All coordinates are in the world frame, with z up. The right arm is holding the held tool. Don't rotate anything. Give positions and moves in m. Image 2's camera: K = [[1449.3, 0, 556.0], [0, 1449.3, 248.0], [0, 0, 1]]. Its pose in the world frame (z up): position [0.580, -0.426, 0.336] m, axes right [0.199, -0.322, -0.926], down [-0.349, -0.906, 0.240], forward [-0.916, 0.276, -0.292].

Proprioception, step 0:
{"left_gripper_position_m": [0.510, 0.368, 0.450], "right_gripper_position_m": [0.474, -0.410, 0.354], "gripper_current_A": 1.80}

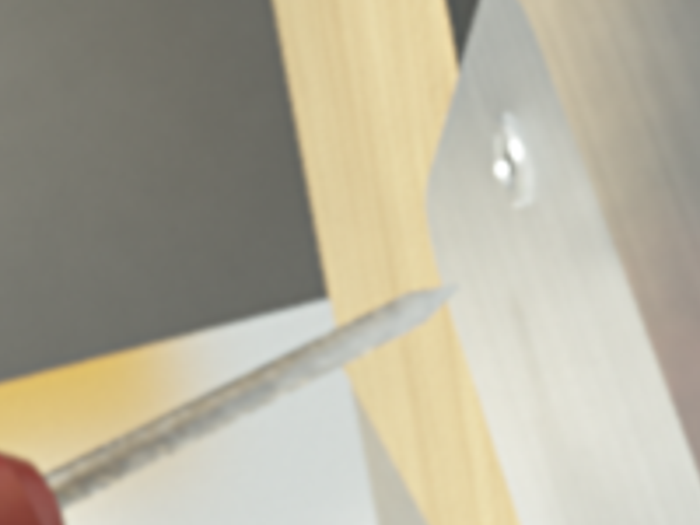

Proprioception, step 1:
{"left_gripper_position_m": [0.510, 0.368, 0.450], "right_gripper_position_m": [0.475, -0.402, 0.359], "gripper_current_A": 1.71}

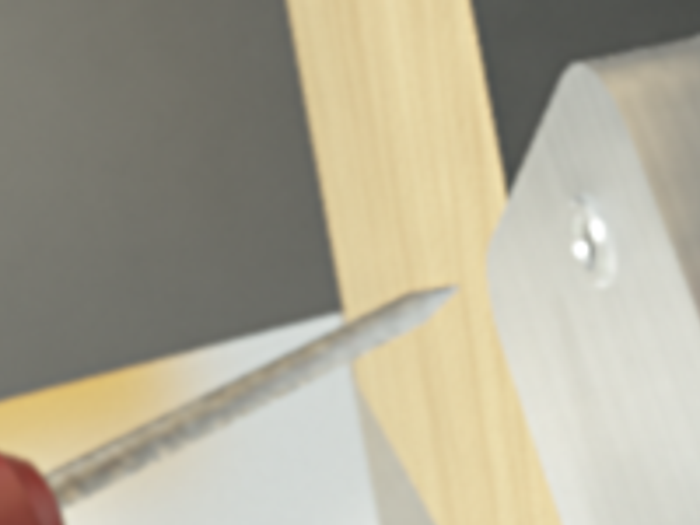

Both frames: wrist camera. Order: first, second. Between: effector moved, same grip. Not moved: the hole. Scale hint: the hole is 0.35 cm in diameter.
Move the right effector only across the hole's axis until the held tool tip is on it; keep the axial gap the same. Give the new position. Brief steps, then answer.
Now at [0.475, -0.402, 0.359]
Move by [0.011, -0.002, 0.000]
x: 0.475 + 0.011 = 0.486
y: -0.402 - 0.002 = -0.404
z: 0.359 + 0.000 = 0.359
Final answer: [0.486, -0.404, 0.359]
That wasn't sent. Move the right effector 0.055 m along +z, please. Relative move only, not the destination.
[0.000, 0.000, 0.055]
